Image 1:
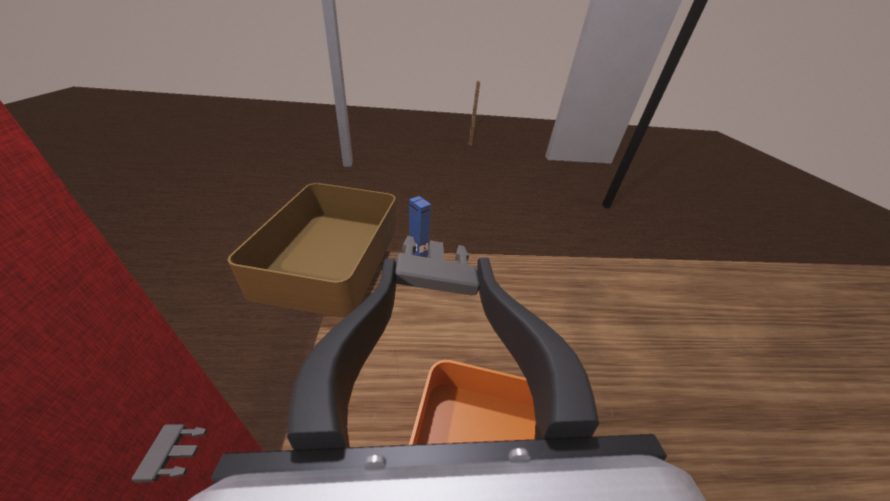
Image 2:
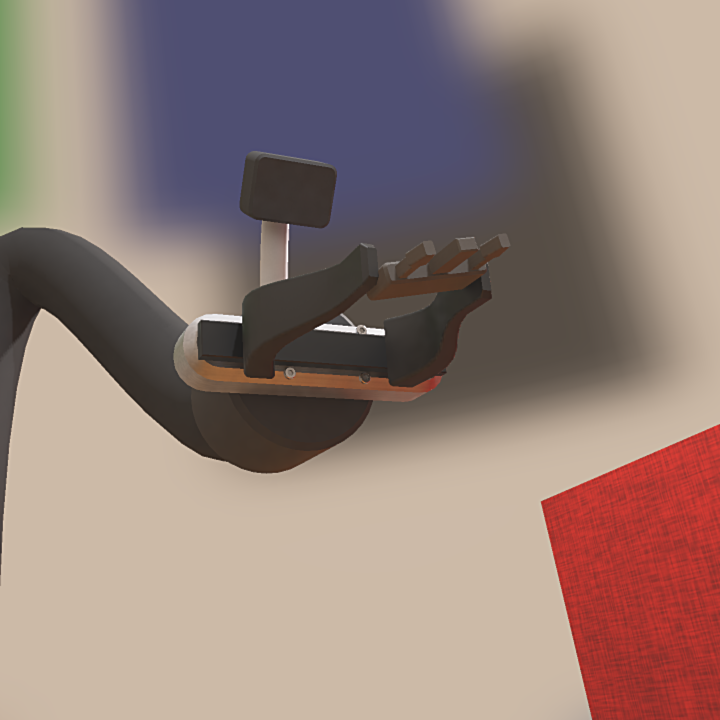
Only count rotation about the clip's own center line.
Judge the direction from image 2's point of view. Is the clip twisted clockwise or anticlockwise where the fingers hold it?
Anticlockwise
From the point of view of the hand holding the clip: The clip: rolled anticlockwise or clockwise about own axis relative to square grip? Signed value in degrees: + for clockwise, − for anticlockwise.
13
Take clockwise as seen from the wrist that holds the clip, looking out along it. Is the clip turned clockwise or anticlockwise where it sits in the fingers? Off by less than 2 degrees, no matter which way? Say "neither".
Clockwise
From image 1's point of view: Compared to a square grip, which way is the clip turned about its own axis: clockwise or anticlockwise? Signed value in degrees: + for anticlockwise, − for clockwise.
-13
